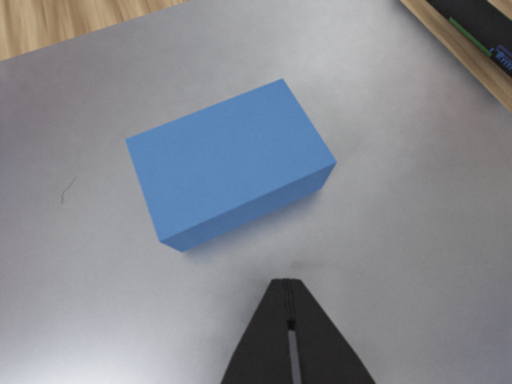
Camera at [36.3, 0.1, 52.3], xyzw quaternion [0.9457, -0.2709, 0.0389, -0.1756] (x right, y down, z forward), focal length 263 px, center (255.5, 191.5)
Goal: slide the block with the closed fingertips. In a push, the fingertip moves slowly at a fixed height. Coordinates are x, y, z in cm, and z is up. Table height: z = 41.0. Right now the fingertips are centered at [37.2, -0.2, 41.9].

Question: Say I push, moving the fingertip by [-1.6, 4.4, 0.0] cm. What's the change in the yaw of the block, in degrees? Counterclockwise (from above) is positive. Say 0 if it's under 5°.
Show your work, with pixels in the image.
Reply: The push goes from [286, 282] to [194, 209].
In the image, it goes mostly left.
The center of mass is at [231, 166]. Projected to the push's height, it's at [232, 170].
The push's line passes below the center of mass.
Pushing left, below the center of mass, turns it clockwise.
Answer: -20

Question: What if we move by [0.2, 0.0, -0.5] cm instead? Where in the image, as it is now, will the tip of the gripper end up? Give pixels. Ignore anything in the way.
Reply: [288, 281]
